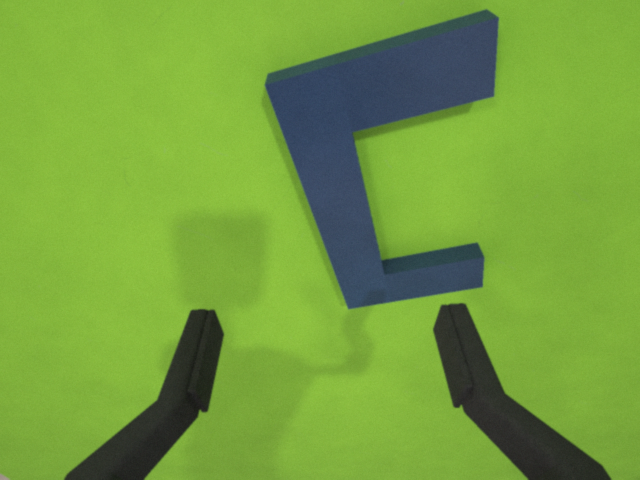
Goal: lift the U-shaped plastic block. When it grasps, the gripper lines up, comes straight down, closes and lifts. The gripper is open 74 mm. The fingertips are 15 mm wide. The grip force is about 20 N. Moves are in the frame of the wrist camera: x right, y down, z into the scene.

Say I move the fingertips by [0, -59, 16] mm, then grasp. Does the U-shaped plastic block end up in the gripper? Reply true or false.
true

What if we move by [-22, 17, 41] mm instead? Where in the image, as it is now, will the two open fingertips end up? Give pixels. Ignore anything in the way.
[195, 337] and [358, 334]

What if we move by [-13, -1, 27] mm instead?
[206, 304] and [383, 300]

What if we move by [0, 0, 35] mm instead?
[242, 303] and [410, 299]

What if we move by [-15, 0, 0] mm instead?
[175, 321] and [391, 316]
